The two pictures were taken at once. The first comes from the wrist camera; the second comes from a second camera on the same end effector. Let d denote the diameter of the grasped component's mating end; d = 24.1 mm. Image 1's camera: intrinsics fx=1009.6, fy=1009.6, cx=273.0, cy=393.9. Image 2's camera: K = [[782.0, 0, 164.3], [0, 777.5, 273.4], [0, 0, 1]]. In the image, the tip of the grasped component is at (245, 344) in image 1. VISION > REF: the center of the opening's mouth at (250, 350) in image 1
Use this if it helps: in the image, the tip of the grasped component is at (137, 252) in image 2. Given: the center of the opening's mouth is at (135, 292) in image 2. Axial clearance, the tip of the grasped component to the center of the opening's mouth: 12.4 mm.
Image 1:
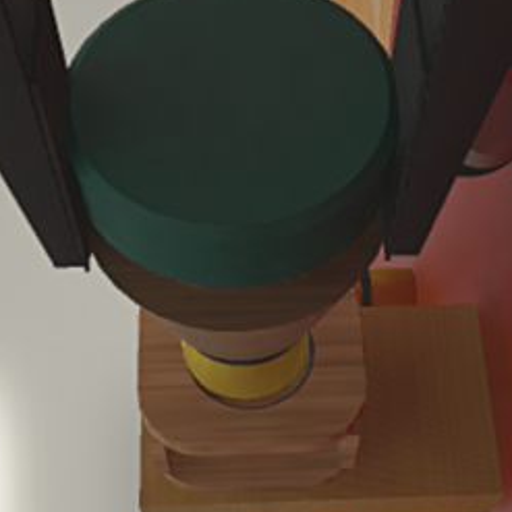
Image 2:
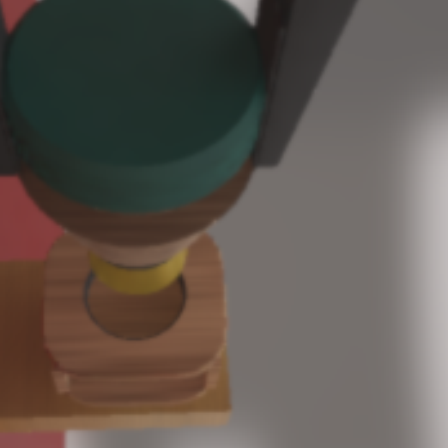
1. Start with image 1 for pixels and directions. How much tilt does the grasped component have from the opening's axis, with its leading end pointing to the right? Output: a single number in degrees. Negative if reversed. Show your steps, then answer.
Leading end at (245, 344)
50 mm back along its center line: (235, 185)
If it were straight, that would be at (238, 184)
The difference has a component of 2.5 px to the left
At about 6.76 px/mm, that's 2.5 / 6.76 = 0.4 mm
Its rear end leans asin(0.4 / 50) = 0° that way
So: 0
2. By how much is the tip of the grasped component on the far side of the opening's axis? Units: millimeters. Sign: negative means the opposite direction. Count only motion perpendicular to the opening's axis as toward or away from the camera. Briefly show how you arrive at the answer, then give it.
Image 1: leading end at (245, 344), opening at (250, 350)
Image 2: leading end at (137, 252), opening at (135, 292)
Let g be the gap along the axis, d the offset away from image 1's camera, and s the offset to the right in image 1
s ≈ -0.9 mm
In image 1 it looks 1.2 mm out along the axis: 0.47 g + 0.88 d = 1.2
In image 2 it looks 9.9 mm out along the axis: 0.41 g - 0.91 d = 9.9
Solving: g = 12.4 mm, d = -5.3 mm
So: -5.3
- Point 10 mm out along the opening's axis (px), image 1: (249, 327)
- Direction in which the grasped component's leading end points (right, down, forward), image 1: [0.00, 0.43, 0.90]
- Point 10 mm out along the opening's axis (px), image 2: (134, 275)
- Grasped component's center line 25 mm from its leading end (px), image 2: (136, 200)
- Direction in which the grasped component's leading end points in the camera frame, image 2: [-0.02, 0.43, 0.90]
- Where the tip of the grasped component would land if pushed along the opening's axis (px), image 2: (137, 273)
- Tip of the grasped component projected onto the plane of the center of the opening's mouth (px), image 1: (246, 373)
